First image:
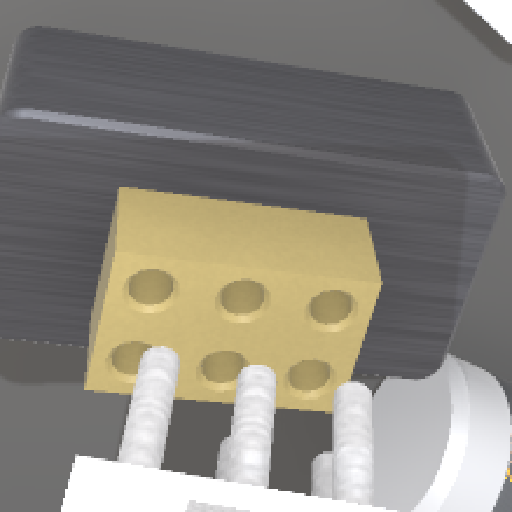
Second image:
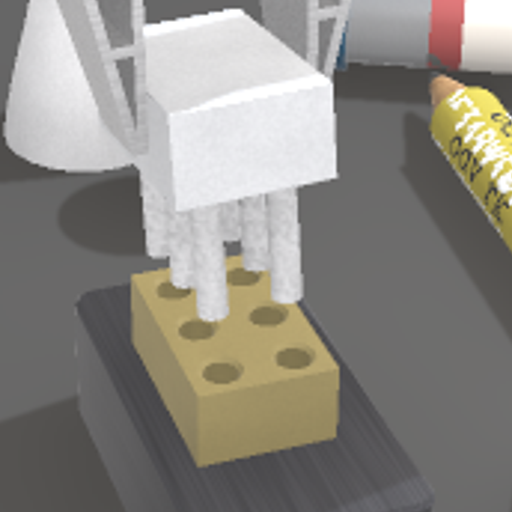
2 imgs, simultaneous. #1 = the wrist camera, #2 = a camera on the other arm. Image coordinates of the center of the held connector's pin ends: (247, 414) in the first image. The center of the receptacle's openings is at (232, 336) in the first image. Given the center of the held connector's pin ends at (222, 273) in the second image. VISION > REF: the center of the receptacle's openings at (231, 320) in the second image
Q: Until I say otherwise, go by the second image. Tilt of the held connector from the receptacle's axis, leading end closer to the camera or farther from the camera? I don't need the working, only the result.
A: Closer

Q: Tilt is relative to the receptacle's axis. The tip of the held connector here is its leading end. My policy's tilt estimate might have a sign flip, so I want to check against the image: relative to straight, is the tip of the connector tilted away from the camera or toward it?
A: The tip is tilted toward the camera.

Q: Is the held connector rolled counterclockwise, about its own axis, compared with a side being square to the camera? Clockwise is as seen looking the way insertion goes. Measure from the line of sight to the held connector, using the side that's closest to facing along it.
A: Yes

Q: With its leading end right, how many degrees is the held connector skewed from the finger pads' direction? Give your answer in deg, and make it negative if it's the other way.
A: 0

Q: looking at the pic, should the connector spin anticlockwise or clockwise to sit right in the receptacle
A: clockwise

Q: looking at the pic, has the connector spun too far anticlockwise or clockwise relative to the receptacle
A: anticlockwise

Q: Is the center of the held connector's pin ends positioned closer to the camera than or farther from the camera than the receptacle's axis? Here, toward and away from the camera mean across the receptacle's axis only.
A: Closer

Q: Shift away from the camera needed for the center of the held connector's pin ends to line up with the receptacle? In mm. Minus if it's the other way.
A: 2.5
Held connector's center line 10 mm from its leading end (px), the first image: (240, 481)
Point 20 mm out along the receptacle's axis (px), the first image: (241, 460)
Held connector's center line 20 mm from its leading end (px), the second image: (213, 156)
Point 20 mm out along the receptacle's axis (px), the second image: (232, 214)
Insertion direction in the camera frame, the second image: [0.01, 0.86, 0.51]
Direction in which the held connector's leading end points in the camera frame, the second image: [0.08, 0.92, 0.39]
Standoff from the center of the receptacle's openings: 10.8 mm
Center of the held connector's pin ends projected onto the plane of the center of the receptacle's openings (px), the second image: (222, 329)
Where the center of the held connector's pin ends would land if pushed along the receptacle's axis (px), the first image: (243, 351)
